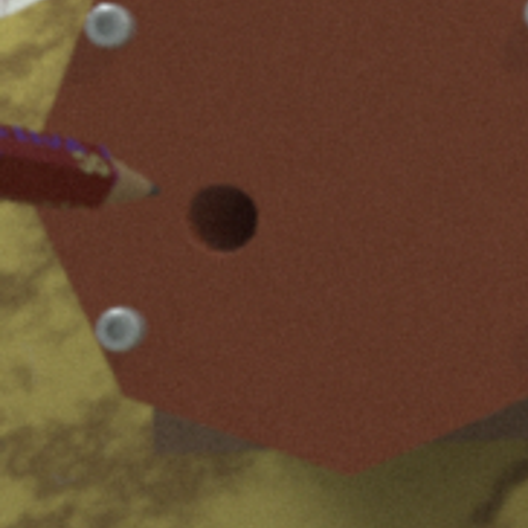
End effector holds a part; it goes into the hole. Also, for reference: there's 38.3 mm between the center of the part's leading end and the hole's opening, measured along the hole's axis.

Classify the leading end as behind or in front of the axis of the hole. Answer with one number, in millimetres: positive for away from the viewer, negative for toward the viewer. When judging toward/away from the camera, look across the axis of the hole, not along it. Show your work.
Leading end at (157, 191), hole at (221, 219)
Gap along the axis ≈ 38.3 mm
Pushed straight in, it lands at (315, 193)
Its miss has a component of 94.4 px toward the viewer
Scale that way ≈ 6.25 px/mm
Offset = 94.4 / 6.25 = 15.1 mm
So: -15.1
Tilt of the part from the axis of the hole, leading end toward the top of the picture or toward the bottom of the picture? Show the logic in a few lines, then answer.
Leading end at (157, 191)
20 mm back along its center line: (47, 171)
If it were straight, that would be at (41, 189)
The difference has a component of 18.6 px toward the top of the picture
At about 8.52 px/mm, that's 18.6 / 8.52 = 2.2 mm
Its tail end leans asin(2.2 / 20) = 6° that way, so its leading end points toward the bottom of the picture
So: down
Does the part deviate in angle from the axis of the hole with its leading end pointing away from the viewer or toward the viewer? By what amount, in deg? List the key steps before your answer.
Leading end at (157, 191)
20 mm back along its center line: (47, 171)
If it were straight, that would be at (41, 189)
The difference has a component of 5.2 px toward the viewer
At about 8.88 px/mm, that's 5.2 / 8.88 = 0.6 mm
Its tail end leans asin(0.6 / 20) = 2° that way, so its leading end points away from the viewer
So: 2 degrees away
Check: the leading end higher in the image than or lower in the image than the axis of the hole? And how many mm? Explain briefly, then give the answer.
Leading end at (157, 191), hole at (221, 219)
Gap along the axis ≈ 38.3 mm
Pushed straight in, it lands at (315, 193)
Its miss has a component of 25.0 px toward the top of the picture
Scale that way ≈ 6.05 px/mm
Offset = 25.0 / 6.05 = 4.1 mm
So: 4.1 mm higher
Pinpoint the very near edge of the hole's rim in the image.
(257, 218)
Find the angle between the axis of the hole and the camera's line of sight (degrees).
31
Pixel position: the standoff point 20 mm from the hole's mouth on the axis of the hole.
(136, 220)
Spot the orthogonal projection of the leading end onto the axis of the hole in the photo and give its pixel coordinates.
(39, 223)
